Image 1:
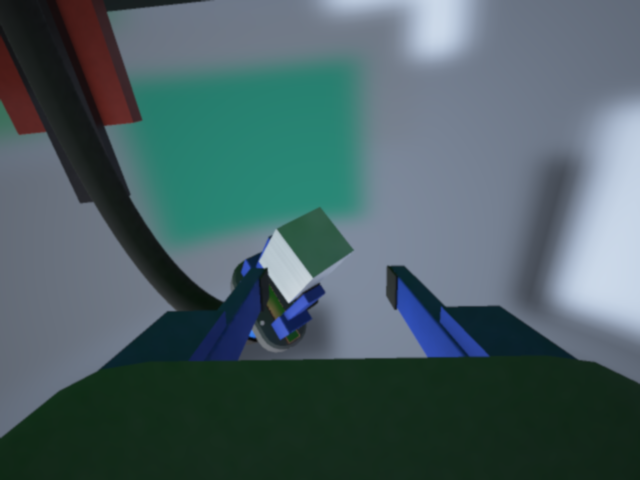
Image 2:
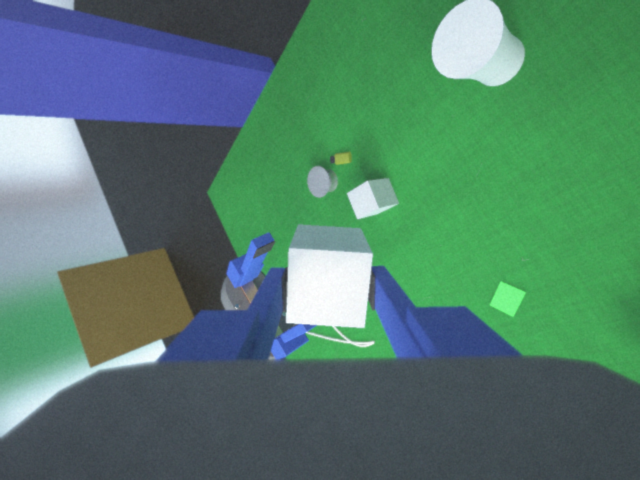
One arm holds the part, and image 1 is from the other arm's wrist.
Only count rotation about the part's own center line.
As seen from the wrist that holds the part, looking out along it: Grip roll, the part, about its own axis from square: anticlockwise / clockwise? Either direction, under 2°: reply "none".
clockwise

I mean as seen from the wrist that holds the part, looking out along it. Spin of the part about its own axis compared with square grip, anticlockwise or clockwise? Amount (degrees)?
clockwise, 4.4°

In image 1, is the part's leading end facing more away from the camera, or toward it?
toward
